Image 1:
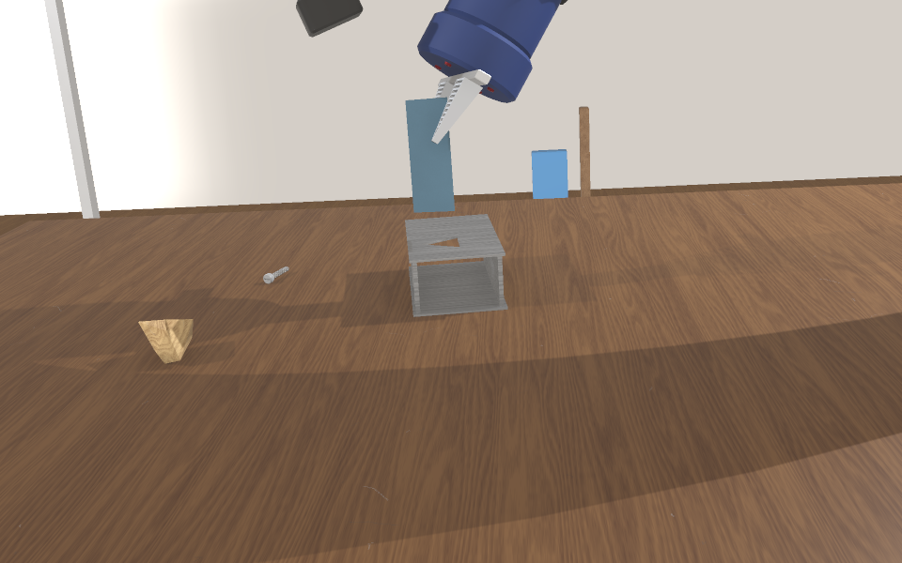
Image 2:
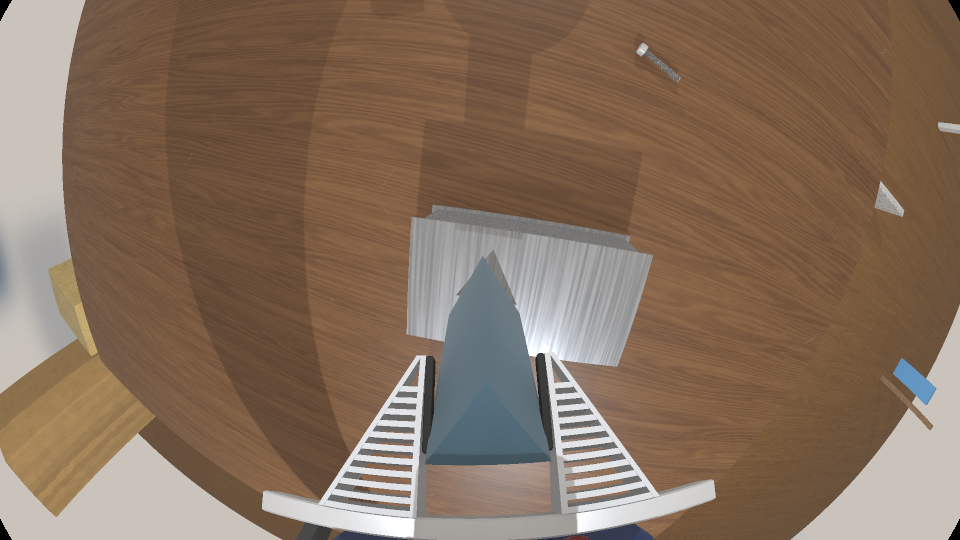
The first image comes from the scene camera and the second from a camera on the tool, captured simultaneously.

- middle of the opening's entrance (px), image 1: (446, 242)
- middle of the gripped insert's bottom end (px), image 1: (438, 210)
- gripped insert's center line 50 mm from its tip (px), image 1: (433, 137)
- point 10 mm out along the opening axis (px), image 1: (445, 228)
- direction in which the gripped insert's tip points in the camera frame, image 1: [0.07, 0.98, 0.17]
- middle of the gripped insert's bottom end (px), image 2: (483, 295)
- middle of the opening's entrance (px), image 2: (488, 283)
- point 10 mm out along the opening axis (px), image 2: (486, 292)
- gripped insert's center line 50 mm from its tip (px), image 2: (485, 371)
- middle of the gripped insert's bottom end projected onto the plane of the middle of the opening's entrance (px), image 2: (489, 275)
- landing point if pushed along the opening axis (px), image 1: (440, 242)

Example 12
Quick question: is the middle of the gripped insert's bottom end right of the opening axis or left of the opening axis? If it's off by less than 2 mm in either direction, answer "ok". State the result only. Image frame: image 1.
left

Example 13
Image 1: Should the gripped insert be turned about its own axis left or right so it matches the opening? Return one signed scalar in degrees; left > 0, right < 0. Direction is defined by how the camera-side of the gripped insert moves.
8

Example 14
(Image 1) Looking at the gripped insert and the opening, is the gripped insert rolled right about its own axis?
yes

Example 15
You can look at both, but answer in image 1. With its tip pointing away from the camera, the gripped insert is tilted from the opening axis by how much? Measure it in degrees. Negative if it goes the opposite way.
-7

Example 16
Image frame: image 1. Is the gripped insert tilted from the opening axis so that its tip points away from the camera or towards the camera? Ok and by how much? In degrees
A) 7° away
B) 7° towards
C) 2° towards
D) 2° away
B
